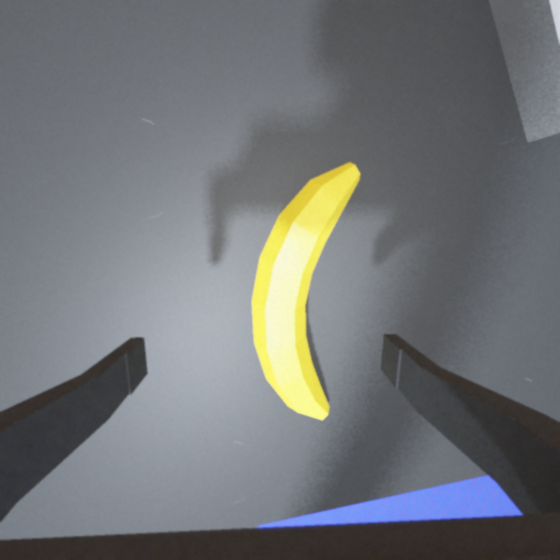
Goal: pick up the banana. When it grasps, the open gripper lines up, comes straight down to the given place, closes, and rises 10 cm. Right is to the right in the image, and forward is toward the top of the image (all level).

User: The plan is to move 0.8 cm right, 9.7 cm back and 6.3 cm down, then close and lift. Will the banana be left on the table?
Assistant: Yes
